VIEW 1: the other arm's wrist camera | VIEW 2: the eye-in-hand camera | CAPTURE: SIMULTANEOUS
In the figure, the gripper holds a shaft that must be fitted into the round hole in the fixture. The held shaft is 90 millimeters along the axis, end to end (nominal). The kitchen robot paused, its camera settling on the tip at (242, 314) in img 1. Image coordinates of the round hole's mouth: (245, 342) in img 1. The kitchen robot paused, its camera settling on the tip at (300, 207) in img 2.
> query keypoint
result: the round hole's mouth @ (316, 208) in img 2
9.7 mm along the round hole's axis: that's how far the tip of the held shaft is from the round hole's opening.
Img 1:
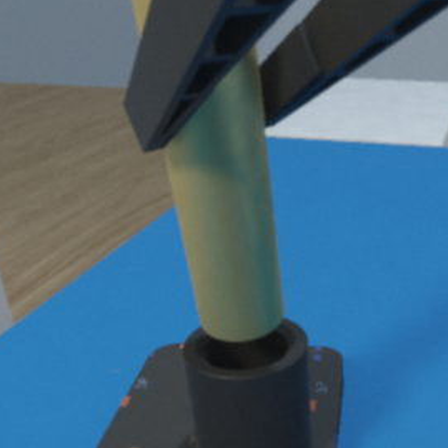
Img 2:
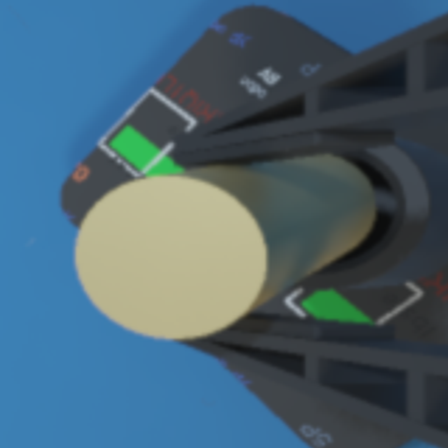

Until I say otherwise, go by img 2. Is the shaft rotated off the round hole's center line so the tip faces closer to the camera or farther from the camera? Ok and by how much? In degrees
7° farther
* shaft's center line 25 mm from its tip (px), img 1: (230, 240)
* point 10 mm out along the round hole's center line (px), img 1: (242, 313)
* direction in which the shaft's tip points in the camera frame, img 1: [0.01, 0.78, 0.63]
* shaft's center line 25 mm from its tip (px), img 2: (271, 218)
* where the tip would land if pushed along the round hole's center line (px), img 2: (315, 208)
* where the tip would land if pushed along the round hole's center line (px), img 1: (245, 342)
